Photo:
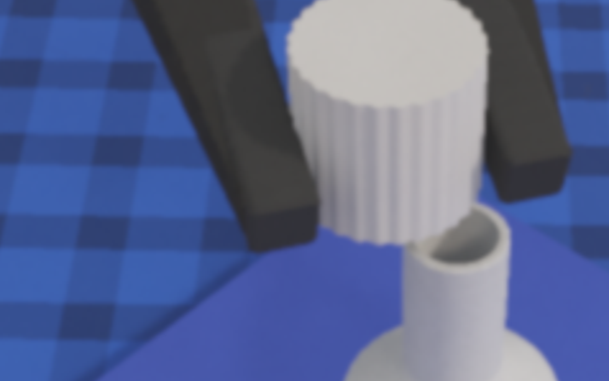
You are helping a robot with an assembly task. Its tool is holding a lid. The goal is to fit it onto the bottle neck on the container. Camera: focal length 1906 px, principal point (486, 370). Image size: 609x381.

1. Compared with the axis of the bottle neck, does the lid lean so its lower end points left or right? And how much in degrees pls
0°
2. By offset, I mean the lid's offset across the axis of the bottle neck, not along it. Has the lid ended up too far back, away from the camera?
No
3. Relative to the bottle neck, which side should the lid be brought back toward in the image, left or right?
Right
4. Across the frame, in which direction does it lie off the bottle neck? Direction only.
left
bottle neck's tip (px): (456, 234)
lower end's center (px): (387, 180)
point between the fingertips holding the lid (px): (413, 204)
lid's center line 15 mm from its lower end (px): (387, 63)
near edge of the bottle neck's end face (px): (456, 271)
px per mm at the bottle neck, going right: 9.2
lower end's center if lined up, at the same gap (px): (459, 151)
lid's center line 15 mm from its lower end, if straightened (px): (387, 63)
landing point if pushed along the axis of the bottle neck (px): (388, 263)
